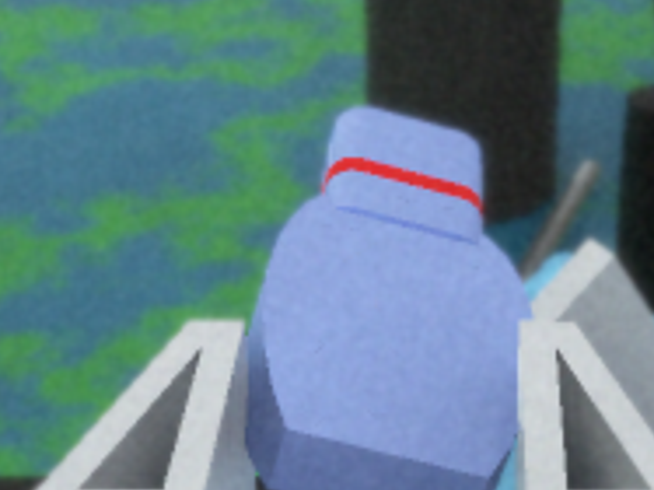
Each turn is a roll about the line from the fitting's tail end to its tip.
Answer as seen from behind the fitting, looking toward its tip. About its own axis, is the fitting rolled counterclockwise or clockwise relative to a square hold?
Clockwise
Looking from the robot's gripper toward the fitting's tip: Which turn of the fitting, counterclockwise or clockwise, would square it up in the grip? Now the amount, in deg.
Counterclockwise, 17°
